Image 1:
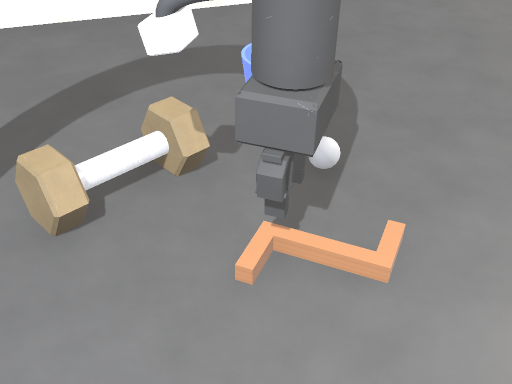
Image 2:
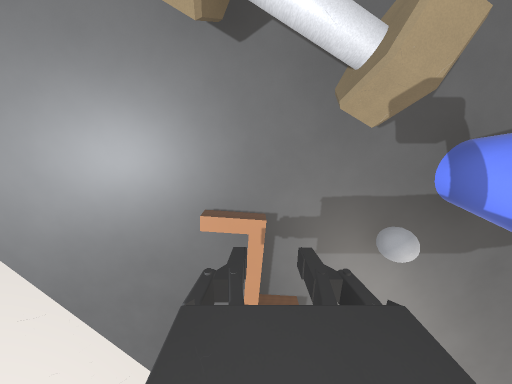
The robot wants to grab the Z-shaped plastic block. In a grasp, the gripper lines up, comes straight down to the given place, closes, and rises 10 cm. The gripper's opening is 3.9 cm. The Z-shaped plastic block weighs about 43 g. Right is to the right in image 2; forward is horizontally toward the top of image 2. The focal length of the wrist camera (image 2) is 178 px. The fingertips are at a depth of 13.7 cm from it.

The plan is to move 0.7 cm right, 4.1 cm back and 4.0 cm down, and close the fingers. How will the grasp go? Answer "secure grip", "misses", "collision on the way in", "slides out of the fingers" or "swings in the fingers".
collision on the way in

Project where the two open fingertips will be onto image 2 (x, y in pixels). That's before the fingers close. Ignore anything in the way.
(255, 266) and (292, 266)

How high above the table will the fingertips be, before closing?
0.5 cm

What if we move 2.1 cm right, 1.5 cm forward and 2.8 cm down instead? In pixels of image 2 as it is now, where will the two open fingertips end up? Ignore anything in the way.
(271, 222) and (314, 222)
